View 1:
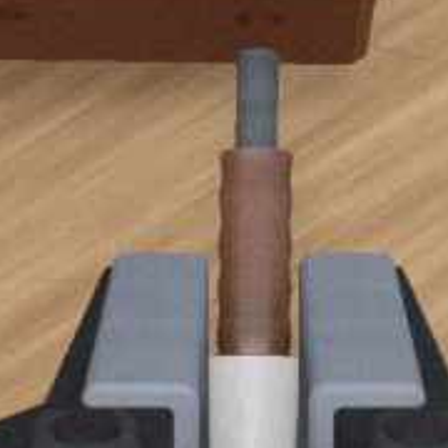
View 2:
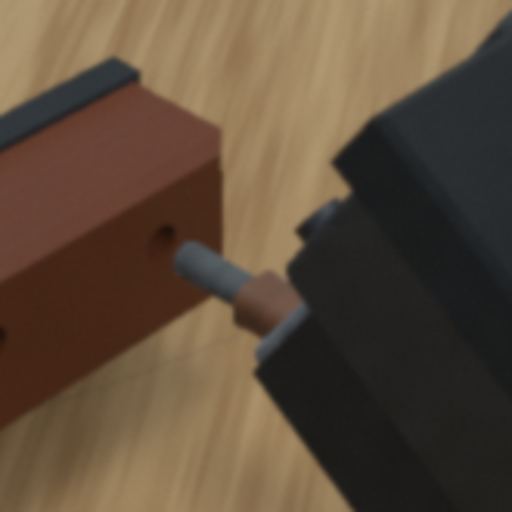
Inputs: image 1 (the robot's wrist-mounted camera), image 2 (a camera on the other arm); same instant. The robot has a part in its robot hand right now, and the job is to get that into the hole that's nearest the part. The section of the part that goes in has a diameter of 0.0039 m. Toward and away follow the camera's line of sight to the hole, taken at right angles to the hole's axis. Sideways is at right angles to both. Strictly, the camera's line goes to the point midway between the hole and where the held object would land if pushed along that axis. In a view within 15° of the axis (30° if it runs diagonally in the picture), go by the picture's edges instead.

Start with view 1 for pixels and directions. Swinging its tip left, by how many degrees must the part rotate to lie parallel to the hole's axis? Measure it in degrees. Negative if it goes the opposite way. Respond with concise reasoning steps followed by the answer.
Tip at (257, 55)
30 mm back along its center line: (253, 374)
If it were straight, that would be at (252, 374)
The difference has a component of 0.8 px right
At about 11.44 px/mm, that's 0.8 / 11.44 = 0.1 mm
Its rear end leans asin(0.1 / 30) = 0° that way
=> 0

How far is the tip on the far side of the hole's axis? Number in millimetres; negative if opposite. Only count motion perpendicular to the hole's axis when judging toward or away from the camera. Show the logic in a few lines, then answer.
View 1: tip at (257, 55), hole at (258, 19)
View 2: tip at (185, 257), hole at (161, 243)
Let g be the gap along the axis, d the offset away from view 1's camera, and s the offset to the right in view 1
s ≈ 0.0 mm
In view 1 it looks 3.3 mm out along the axis: 0.92 g + 0.4 d = 3.3
In view 2 it looks 0.0 mm across the axis (down is positive): 0.7 d - 0.72 s = 0.0
Solving: g = 3.6 mm, d = 0.0 mm
=> 0.0
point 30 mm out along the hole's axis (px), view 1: (253, 334)
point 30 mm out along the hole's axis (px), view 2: (377, 370)
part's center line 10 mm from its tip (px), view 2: (255, 298)
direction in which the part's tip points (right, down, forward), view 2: [-0.70, -0.28, 0.66]
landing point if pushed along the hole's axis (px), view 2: (161, 243)
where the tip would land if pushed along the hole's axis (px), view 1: (258, 19)

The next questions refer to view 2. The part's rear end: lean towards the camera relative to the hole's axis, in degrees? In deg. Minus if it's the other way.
0
